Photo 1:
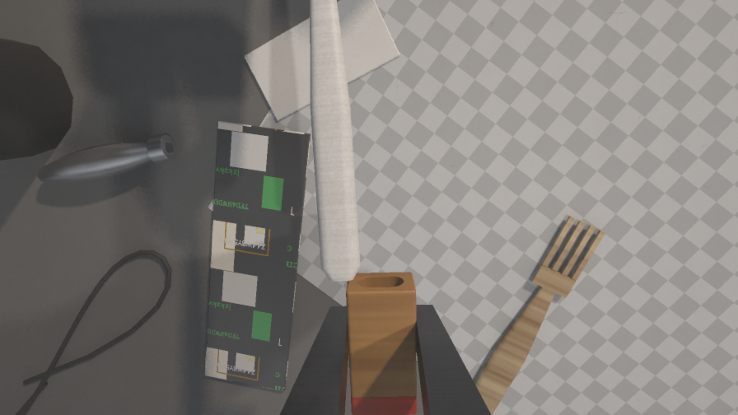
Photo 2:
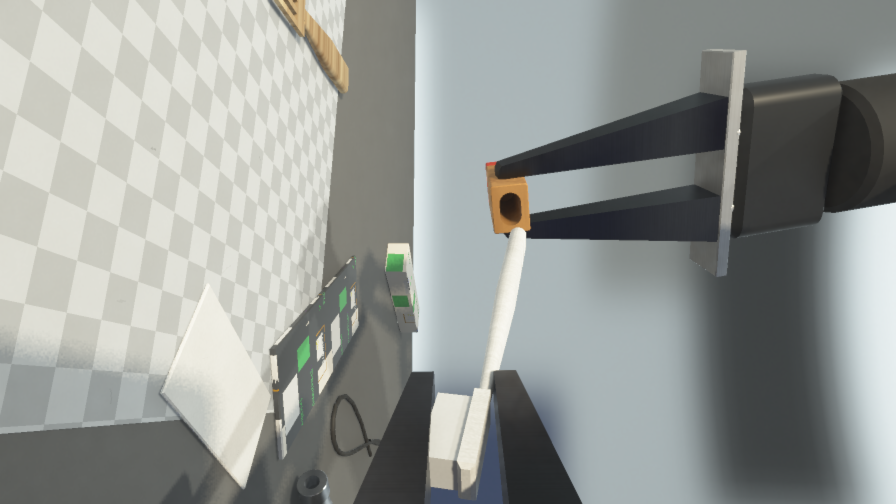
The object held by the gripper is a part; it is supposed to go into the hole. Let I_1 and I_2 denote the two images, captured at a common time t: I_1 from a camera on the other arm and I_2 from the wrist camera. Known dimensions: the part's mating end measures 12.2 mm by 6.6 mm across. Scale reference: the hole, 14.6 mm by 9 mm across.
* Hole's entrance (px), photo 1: (380, 281)
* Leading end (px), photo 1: (341, 279)
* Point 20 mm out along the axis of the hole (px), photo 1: (379, 220)
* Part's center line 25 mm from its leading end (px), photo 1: (336, 198)
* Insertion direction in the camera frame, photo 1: [0.03, 0.97, 0.24]
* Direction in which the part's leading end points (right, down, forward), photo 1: [0.06, 1.00, 0.05]
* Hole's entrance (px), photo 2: (510, 209)
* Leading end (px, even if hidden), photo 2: (518, 237)
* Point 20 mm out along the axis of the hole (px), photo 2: (515, 225)
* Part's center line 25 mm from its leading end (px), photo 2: (513, 263)
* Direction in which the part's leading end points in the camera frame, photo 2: [0.20, -0.43, 0.88]
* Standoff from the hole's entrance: 1.9 mm
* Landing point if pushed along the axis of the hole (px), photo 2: (518, 235)
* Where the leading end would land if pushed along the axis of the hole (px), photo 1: (341, 285)

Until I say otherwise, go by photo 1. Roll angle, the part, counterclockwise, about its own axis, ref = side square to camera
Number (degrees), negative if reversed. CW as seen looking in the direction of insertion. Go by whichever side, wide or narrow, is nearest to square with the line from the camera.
-10

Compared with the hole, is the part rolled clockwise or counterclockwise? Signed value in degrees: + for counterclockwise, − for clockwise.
-5

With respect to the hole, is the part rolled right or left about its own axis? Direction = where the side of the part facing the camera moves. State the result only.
Left

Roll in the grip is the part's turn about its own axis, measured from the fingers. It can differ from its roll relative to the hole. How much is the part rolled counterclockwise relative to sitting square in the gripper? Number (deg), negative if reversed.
0

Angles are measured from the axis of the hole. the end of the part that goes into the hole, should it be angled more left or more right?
left

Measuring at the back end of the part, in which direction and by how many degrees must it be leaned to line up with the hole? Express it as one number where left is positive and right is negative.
-2°

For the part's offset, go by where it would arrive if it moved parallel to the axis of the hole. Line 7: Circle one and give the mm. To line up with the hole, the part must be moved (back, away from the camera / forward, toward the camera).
Back, away from the camera, 1.9 mm

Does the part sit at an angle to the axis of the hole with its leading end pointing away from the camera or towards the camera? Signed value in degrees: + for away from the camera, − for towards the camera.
-11

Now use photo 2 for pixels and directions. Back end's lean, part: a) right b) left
b

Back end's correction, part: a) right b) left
a

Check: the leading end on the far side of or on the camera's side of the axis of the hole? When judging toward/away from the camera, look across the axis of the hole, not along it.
Far side

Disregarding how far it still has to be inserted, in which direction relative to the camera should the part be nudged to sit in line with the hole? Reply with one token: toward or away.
toward
